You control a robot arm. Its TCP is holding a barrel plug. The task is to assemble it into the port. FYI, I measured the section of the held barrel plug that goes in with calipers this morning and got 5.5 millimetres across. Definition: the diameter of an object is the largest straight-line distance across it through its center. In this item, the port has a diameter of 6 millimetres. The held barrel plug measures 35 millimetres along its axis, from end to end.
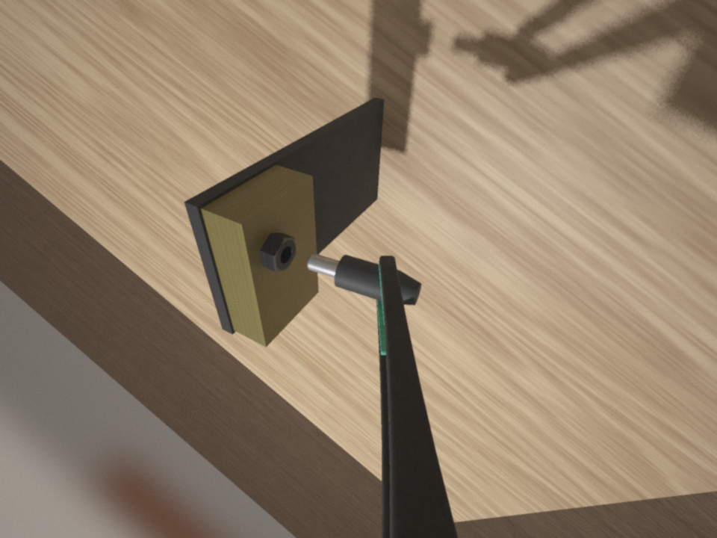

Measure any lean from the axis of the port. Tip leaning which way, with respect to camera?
Toward the camera.
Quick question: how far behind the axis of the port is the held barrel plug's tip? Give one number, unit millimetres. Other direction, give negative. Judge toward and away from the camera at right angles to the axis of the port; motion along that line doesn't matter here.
0.0
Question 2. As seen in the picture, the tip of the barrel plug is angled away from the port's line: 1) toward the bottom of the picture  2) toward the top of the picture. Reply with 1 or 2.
1
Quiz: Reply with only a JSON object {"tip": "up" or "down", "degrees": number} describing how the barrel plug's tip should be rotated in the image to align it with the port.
{"tip": "up", "degrees": 4}
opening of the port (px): [286, 254]
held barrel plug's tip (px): [309, 260]
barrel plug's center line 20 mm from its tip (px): [368, 279]
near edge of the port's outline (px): [281, 253]
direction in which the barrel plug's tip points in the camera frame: [-0.92, -0.28, 0.28]
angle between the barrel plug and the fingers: 66°
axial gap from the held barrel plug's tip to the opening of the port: 8.9 mm
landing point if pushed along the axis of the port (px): [287, 251]
